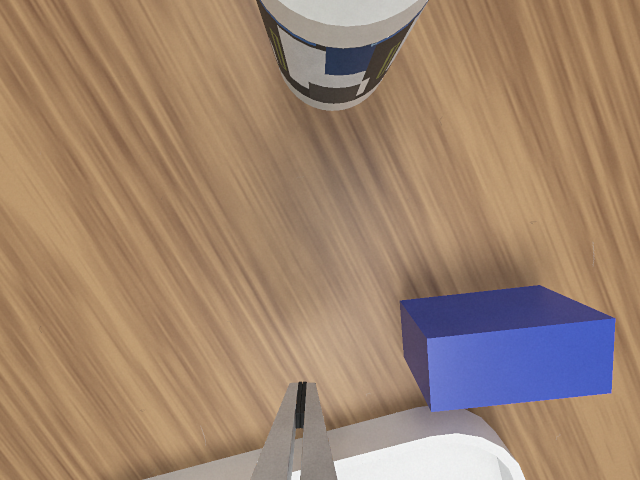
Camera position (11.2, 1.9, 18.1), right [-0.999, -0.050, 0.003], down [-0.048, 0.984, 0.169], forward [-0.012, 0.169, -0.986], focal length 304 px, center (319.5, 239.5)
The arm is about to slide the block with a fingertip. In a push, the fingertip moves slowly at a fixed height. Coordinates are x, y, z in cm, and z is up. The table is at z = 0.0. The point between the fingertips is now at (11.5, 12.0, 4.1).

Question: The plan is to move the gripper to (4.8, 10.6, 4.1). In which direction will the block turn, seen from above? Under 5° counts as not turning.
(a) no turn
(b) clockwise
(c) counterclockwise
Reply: a

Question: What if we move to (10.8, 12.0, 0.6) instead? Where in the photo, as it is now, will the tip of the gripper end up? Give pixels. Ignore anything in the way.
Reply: (316, 351)

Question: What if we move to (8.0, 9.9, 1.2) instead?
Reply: (364, 326)

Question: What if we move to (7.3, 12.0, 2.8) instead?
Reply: (380, 375)

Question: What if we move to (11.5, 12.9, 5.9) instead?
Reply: (300, 431)
